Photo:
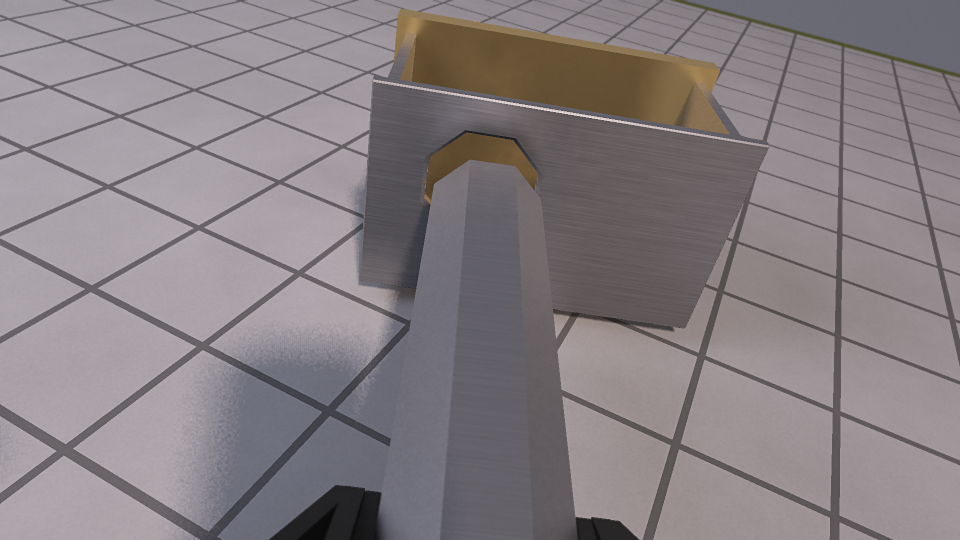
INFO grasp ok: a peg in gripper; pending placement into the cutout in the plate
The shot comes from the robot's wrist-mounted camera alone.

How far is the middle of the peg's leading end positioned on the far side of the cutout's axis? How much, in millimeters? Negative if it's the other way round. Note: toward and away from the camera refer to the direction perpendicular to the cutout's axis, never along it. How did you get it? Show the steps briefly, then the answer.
Tip at [484, 209], cutout at [480, 188]
Gap along the axis ≈ 10.4 mm
Pushed straight in, it lands at [485, 188]
Its miss has a component of 0.4 px closer to the camera
Scale that way ≈ 3.5 px/mm
Offset = 0.4 / 3.5 = 0.1 mm
Final answer: -0.1
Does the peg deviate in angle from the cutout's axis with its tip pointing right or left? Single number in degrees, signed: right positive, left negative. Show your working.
Tip at [484, 209]
50 mm back along its center line: [479, 349]
If it were straight, that would be at [477, 351]
The difference has a component of 2.5 px right
At about 5.6 px/mm, that's 2.5 / 5.6 = 0.4 mm
Its tail end leans asin(0.4 / 50) = 0° that way
Final answer: 0
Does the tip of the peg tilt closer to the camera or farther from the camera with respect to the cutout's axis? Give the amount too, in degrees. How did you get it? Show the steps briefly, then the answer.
Tip at [484, 209]
50 mm back along its center line: [479, 349]
If it were straight, that would be at [477, 351]
The difference has a component of 2.1 px closer to the camera
At about 4.14 px/mm, that's 2.1 / 4.14 = 0.5 mm
Its tail end leans asin(0.5 / 50) = 1° that way, so its tip points farther from the camera
Final answer: farther, 1°
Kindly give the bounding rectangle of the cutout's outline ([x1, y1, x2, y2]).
[424, 135, 537, 236]
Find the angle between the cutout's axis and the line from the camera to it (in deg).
29°
